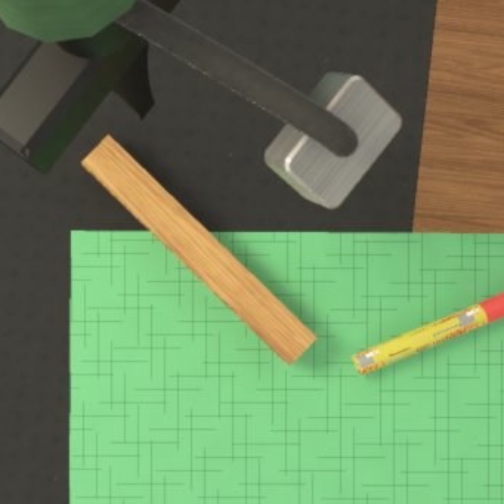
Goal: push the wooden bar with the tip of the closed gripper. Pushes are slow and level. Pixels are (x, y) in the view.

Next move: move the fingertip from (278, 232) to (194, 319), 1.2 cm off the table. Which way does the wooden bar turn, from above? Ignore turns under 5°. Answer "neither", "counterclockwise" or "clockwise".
clockwise
